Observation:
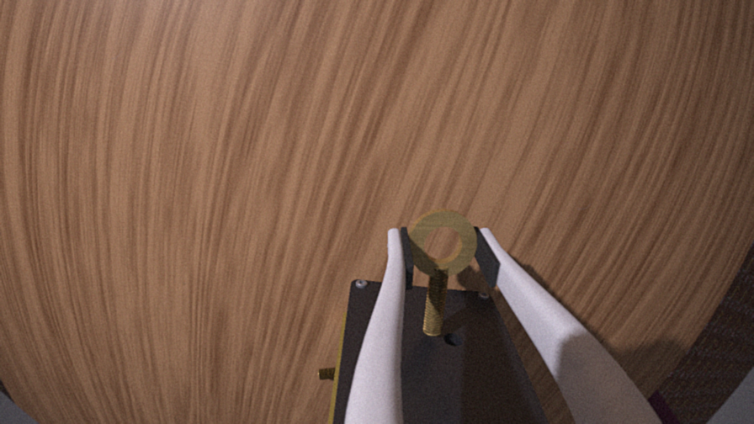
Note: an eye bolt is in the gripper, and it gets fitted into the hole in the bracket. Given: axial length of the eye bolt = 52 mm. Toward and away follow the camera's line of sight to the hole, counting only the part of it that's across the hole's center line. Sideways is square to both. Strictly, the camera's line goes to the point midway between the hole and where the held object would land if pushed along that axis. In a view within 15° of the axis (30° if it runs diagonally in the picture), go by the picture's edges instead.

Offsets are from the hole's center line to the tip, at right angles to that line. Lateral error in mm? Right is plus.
-9.6 mm

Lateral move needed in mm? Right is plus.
9.6 mm

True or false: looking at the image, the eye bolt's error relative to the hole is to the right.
False

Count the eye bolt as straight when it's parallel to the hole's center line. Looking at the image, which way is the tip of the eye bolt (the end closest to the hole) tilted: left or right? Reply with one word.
right

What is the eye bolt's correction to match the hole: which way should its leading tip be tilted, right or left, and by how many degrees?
Left, 8 degrees

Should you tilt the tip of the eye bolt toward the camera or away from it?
away
